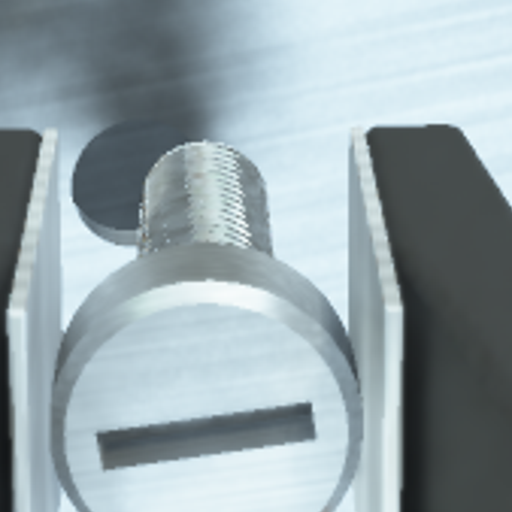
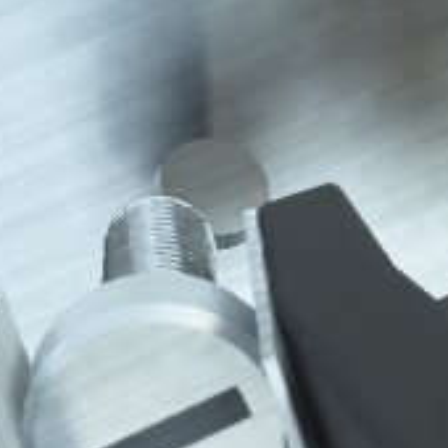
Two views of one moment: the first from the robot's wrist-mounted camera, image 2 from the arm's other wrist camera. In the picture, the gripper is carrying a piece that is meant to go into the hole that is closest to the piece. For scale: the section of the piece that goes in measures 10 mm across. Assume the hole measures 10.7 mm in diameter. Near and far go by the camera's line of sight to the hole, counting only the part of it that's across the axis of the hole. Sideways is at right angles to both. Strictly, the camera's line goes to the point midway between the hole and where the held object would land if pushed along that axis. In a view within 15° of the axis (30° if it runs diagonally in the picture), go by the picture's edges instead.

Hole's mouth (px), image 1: [138, 183]
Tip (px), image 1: [204, 200]
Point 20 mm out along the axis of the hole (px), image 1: [178, 270]
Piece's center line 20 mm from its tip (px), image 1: [205, 296]
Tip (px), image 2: [160, 248]
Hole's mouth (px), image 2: [211, 194]
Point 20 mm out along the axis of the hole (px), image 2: [177, 277]
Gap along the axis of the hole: 8.1 mm
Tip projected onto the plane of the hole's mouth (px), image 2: [174, 216]
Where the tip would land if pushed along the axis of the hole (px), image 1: [186, 167]

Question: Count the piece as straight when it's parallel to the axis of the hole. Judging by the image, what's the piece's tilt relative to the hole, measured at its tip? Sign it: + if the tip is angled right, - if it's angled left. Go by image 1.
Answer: 9°
